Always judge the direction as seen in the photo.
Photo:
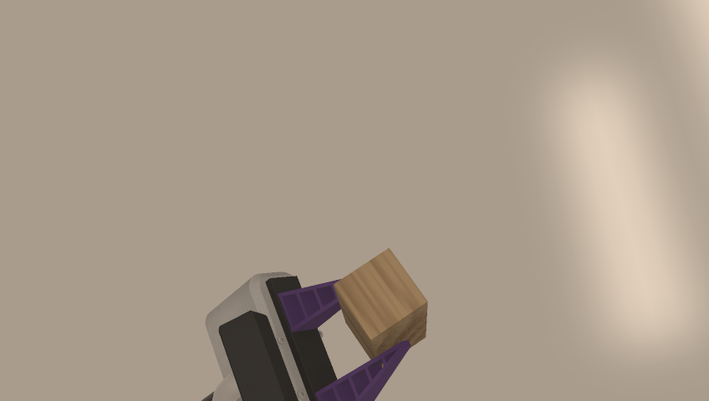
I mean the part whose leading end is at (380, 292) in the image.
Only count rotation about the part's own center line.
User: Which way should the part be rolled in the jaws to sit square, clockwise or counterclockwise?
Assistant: clockwise
